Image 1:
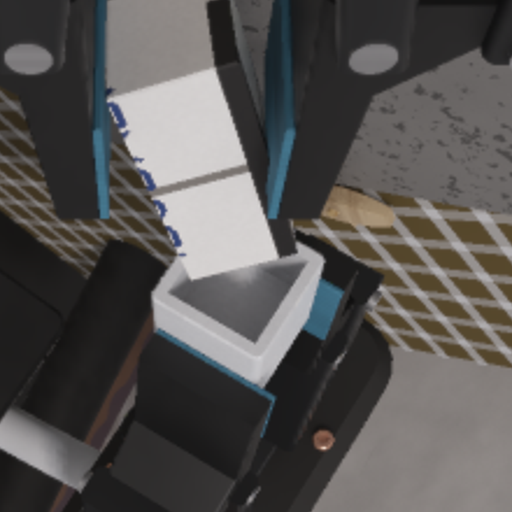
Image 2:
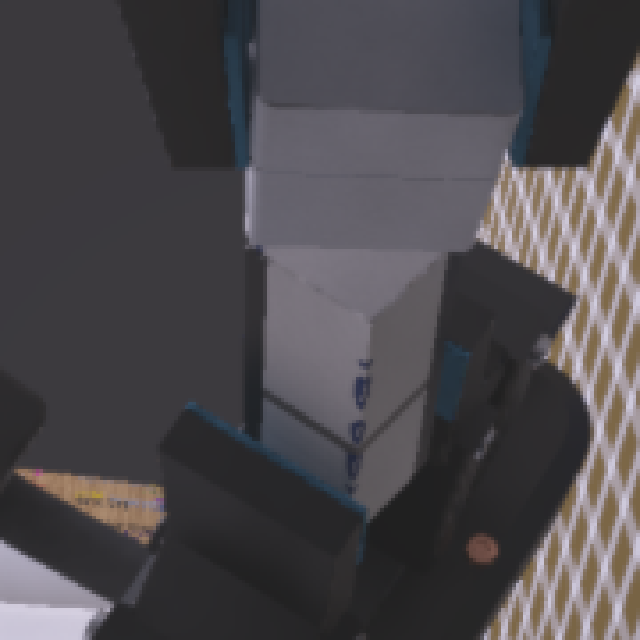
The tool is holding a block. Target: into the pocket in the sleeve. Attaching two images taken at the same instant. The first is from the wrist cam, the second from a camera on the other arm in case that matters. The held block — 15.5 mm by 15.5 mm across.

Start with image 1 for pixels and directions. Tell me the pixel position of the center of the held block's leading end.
(237, 223)

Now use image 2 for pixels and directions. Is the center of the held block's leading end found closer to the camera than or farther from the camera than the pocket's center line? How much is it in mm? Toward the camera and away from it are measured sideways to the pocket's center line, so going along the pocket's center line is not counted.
closer, 1.2 mm

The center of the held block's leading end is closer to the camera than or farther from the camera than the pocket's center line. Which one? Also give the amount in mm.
closer, 1.2 mm

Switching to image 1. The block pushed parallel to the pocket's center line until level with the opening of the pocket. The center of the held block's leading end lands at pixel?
(233, 267)

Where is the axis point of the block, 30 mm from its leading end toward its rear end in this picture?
(183, 77)

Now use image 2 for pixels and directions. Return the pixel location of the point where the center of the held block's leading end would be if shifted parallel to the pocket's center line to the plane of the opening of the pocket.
(372, 162)

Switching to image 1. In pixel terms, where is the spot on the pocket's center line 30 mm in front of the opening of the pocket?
(247, 187)

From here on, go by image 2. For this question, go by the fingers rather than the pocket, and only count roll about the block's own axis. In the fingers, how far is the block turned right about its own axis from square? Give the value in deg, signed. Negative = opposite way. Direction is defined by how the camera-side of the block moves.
-5.2

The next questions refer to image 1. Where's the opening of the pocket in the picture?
(238, 277)

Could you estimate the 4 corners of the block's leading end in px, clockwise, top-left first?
(181, 194), (283, 167), (298, 254), (191, 281)

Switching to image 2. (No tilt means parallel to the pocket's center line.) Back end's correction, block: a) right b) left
b

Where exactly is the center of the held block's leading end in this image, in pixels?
(356, 239)

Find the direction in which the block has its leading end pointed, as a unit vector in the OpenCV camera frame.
[0.05, -0.56, -0.83]

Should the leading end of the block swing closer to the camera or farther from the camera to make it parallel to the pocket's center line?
closer

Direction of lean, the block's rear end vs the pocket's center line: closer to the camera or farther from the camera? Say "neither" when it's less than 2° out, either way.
closer

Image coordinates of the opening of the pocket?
(360, 147)

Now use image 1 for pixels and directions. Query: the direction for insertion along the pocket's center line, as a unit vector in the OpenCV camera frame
[0.04, 0.21, 0.98]

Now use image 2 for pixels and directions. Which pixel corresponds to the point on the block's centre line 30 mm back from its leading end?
(338, 428)

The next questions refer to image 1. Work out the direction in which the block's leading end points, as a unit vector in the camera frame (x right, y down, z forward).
[0.29, 0.38, 0.88]
